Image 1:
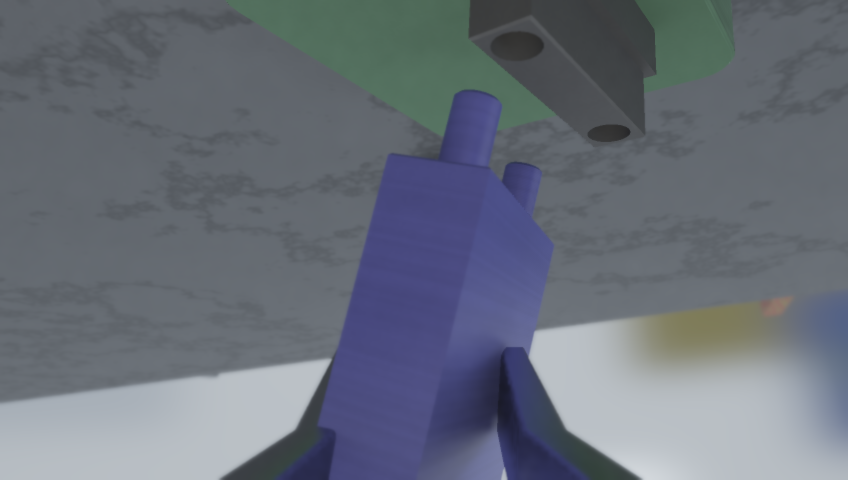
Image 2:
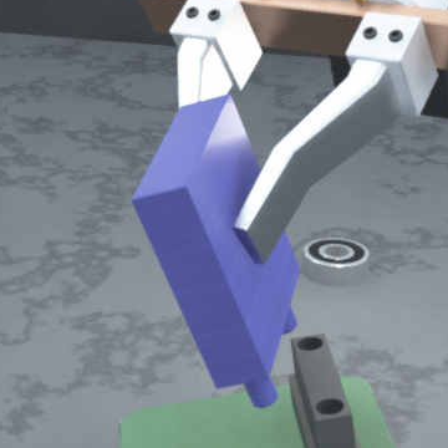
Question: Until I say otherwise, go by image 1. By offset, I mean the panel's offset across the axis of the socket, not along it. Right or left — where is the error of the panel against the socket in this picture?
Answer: Left
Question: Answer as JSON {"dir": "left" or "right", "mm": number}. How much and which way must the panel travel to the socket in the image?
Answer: {"dir": "right", "mm": 11.2}
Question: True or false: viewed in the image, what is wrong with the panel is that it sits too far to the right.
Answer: False
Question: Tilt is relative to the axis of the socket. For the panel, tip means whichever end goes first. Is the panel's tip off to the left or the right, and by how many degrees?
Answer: The right, 12°
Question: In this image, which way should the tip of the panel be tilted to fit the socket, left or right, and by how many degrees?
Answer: Left, 12 degrees
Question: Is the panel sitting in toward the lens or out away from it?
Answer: out
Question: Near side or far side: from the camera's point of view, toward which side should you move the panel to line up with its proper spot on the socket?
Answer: Near side
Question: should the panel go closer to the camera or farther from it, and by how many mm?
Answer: closer to the camera, 5.1 mm
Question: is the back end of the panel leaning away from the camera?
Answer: yes
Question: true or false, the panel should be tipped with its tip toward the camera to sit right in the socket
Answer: false
